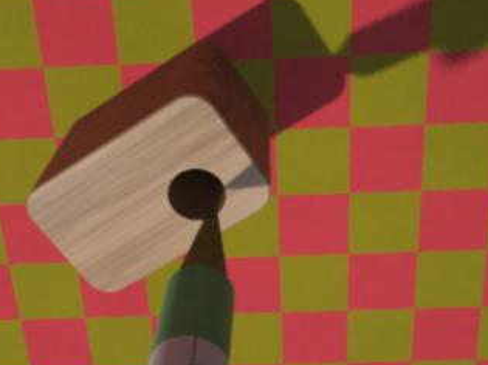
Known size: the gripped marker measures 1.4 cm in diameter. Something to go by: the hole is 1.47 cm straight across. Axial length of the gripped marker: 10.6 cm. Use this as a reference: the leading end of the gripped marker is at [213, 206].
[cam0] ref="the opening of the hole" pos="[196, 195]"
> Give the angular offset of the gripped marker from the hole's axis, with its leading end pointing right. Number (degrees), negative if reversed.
1

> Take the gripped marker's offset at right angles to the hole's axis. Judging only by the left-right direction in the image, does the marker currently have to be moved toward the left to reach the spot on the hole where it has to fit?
Yes

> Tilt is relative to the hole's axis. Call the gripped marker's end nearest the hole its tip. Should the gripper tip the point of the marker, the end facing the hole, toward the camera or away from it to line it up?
Away from it

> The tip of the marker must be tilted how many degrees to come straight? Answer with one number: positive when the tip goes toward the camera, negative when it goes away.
-3°

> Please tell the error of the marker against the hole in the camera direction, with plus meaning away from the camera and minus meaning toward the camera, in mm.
-1.1 mm

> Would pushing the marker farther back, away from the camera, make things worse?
No
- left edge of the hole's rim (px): [167, 190]
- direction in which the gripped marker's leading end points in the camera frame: [0.04, -0.45, 0.89]
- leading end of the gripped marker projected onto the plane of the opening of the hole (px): [215, 193]
